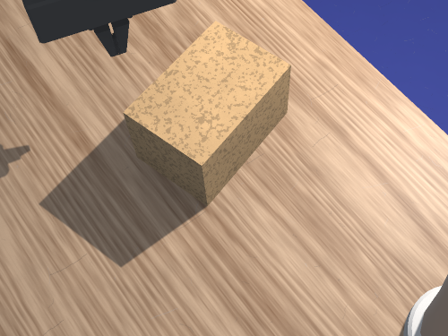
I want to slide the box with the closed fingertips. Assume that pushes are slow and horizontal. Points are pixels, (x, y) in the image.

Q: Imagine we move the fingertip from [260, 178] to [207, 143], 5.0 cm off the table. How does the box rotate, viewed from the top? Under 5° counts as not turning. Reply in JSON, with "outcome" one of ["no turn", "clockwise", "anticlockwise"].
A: {"outcome": "clockwise"}
